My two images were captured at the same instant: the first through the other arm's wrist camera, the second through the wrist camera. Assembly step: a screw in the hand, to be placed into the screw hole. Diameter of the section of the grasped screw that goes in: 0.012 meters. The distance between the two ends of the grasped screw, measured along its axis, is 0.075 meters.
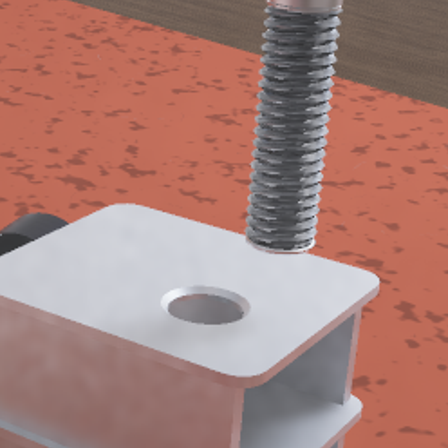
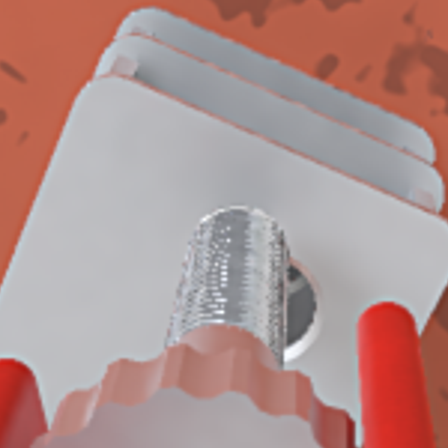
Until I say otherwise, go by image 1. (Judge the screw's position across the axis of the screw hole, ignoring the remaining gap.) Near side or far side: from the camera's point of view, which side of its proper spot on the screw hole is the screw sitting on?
Far side
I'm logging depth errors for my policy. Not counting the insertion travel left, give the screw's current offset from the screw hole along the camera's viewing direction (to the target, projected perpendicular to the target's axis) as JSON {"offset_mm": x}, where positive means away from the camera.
{"offset_mm": 2.0}
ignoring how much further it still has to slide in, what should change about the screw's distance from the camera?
make it closer
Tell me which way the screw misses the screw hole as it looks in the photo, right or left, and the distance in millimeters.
Right, 11.4 millimeters
